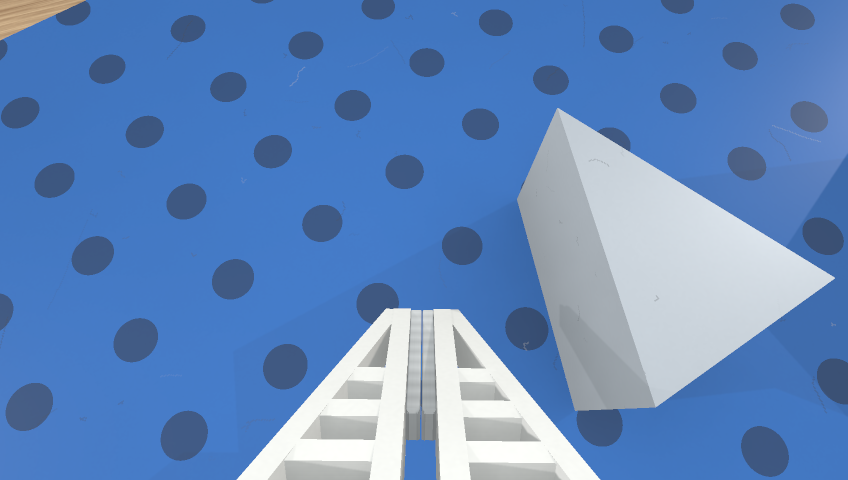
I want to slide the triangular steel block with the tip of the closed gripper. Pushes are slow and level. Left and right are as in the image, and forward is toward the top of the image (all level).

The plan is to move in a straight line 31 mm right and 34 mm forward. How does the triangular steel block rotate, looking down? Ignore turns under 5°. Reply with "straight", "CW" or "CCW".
CW
